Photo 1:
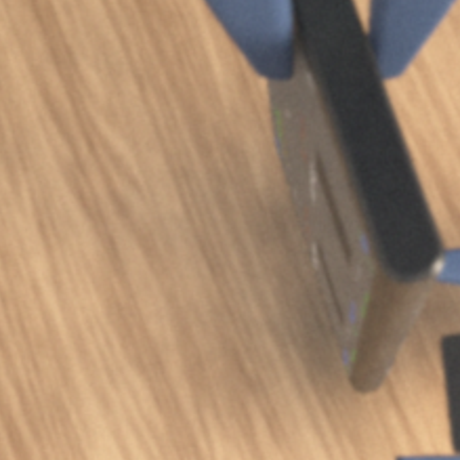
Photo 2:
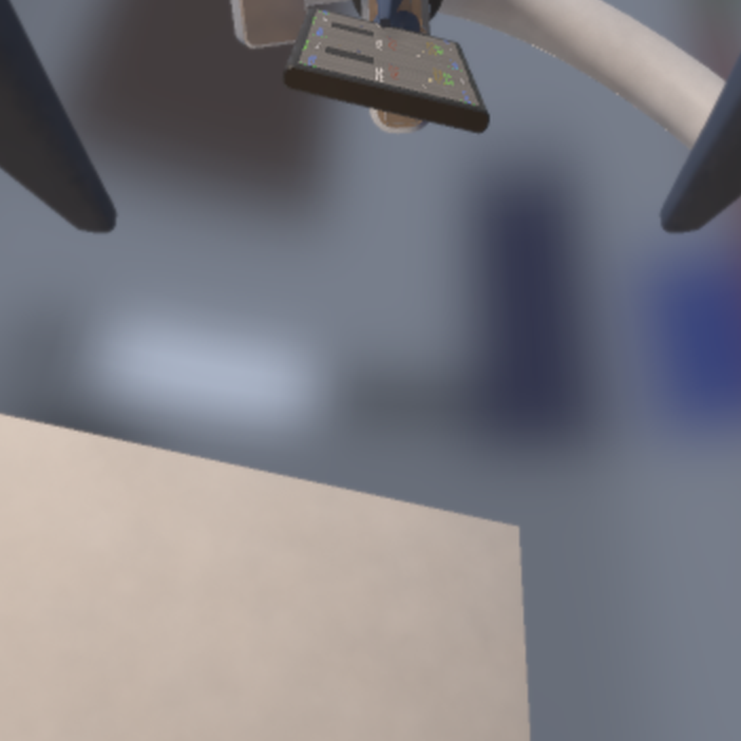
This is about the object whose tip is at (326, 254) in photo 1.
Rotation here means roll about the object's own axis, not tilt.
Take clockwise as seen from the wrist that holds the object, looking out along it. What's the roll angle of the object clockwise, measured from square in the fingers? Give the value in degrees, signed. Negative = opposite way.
-18
